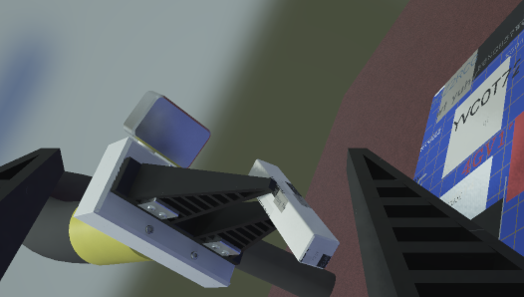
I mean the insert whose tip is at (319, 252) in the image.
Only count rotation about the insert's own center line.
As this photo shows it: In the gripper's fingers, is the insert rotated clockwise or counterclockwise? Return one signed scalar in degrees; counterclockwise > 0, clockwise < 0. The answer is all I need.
15.0
